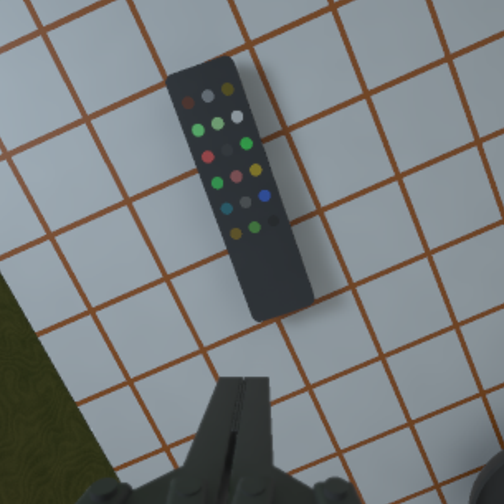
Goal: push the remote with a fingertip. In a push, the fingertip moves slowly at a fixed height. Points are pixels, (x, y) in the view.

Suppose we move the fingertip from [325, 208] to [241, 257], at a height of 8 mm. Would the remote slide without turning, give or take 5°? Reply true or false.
false
